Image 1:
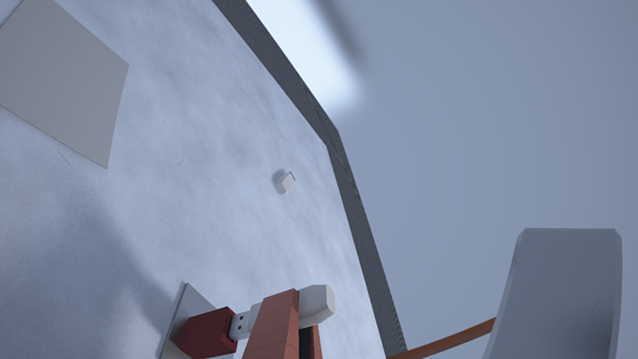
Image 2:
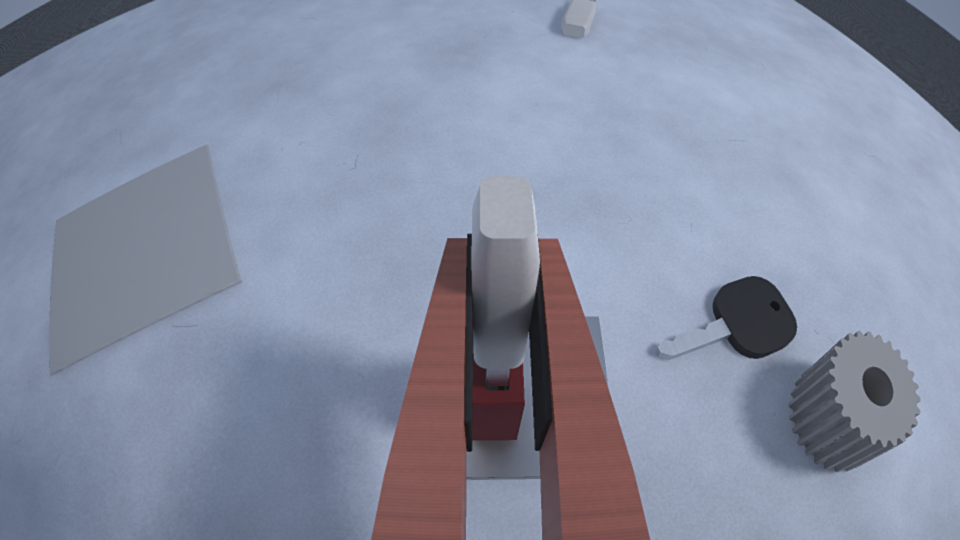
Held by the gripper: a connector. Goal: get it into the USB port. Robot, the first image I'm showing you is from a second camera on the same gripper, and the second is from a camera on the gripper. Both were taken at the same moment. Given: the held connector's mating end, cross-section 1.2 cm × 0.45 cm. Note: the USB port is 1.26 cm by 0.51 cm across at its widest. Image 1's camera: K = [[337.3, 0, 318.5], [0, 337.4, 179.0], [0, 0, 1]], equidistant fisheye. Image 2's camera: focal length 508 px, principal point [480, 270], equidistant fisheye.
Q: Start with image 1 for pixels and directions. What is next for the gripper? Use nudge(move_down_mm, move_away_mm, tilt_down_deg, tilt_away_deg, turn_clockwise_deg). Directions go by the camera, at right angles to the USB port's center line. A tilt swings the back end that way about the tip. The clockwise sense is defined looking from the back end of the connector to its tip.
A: nudge(0.2, 0.0, 0, 0, 0)
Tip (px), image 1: [233, 328]
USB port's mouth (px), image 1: [232, 328]
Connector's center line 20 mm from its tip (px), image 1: [270, 317]
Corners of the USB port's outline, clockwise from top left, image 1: [231, 314], [237, 320], [233, 343], [226, 337]
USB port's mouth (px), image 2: [497, 363]
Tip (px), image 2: [496, 360]
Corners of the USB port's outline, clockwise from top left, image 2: [485, 338], [508, 338], [509, 390], [485, 390]
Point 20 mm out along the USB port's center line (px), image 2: [500, 316]
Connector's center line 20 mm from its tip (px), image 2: [499, 313]
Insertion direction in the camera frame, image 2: [0.00, 0.59, 0.81]
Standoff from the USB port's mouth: 1.0 mm
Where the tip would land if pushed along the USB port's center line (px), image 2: [496, 362]
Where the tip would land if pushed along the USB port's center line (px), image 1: [232, 328]
